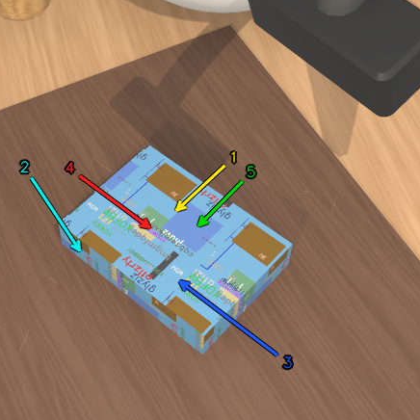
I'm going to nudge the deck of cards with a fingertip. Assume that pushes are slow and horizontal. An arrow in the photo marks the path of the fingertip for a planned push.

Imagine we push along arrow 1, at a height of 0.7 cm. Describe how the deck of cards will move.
It slides, and turns counterclockwise by about 5° (seen from above).
